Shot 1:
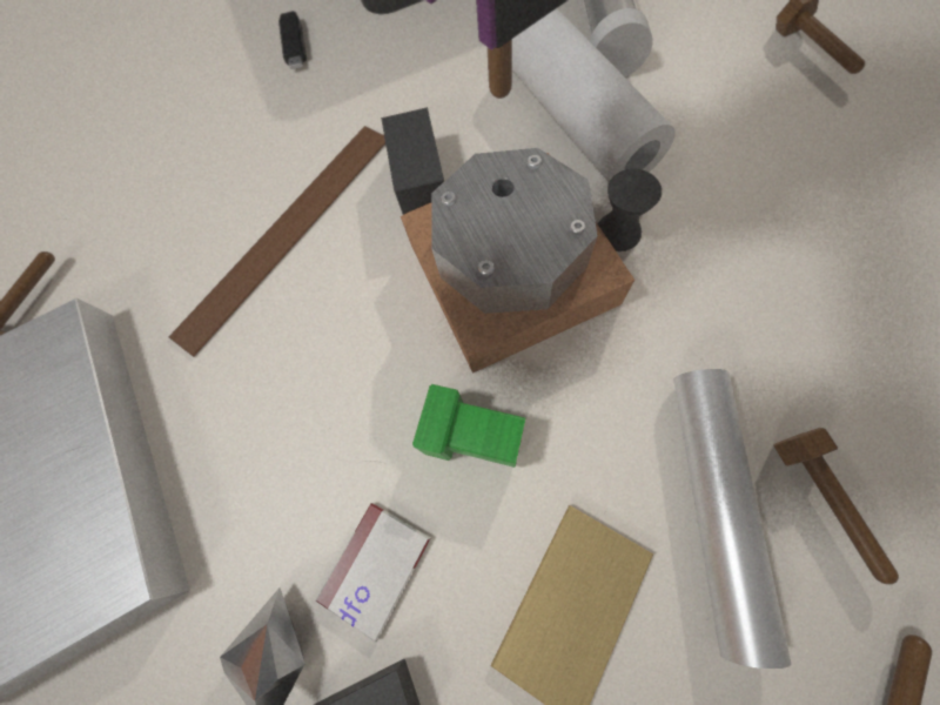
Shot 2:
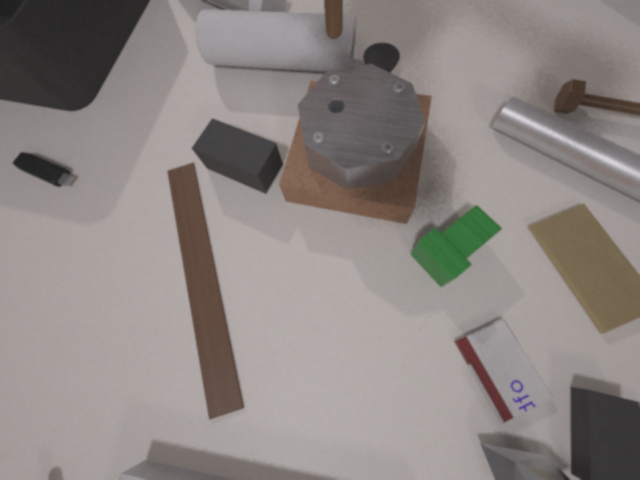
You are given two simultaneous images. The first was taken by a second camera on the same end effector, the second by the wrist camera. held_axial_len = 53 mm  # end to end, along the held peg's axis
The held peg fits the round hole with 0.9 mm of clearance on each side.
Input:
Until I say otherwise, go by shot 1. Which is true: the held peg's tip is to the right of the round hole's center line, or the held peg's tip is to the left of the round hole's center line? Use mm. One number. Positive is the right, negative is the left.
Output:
-0.1
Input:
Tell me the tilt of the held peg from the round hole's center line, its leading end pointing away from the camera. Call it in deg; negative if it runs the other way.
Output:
0.1
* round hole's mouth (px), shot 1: (503, 187)
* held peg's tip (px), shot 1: (500, 95)
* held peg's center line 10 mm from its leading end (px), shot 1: (499, 64)
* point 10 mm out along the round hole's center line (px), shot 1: (502, 168)
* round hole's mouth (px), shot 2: (336, 105)
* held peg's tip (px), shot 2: (334, 36)
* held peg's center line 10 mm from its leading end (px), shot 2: (333, 13)
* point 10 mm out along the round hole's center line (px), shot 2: (336, 91)
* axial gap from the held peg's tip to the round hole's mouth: 41.1 mm
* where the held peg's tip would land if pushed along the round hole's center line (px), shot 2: (336, 106)
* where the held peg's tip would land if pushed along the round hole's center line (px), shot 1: (502, 187)
